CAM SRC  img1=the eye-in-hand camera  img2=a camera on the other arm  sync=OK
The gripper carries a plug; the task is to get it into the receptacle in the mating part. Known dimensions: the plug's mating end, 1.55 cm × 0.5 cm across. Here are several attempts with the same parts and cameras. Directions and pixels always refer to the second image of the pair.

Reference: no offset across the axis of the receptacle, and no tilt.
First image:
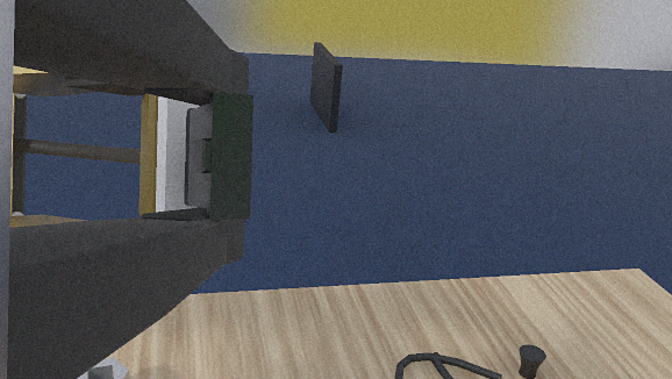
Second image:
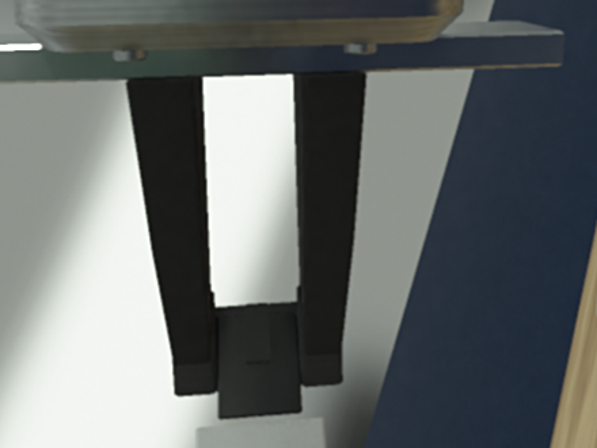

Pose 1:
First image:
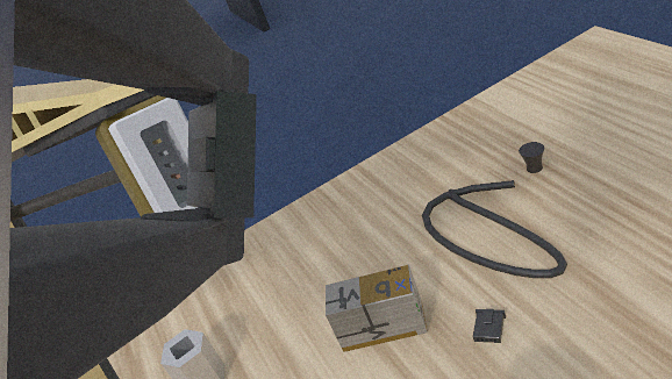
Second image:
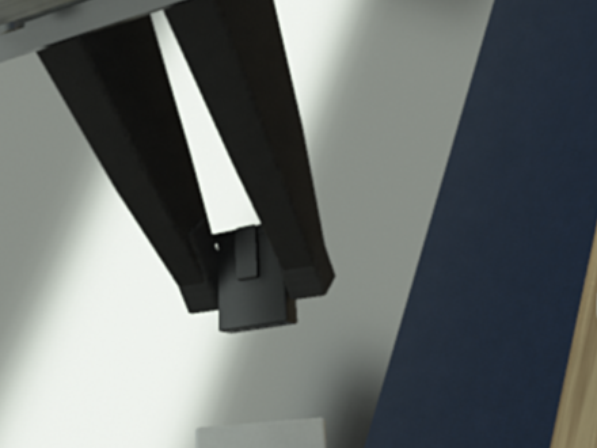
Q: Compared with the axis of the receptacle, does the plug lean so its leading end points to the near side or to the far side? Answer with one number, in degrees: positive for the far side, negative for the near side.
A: 0

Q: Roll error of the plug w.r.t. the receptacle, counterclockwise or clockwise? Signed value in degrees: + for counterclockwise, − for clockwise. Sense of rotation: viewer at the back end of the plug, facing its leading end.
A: -29

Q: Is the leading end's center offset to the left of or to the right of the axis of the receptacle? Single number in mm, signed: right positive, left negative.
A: 0.1
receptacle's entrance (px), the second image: (260,423)
